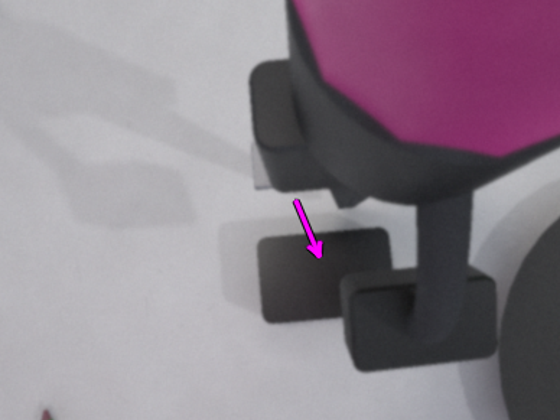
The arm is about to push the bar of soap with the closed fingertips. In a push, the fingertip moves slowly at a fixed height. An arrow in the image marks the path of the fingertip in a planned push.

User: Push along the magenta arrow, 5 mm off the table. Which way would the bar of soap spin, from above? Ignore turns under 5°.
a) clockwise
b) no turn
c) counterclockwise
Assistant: b
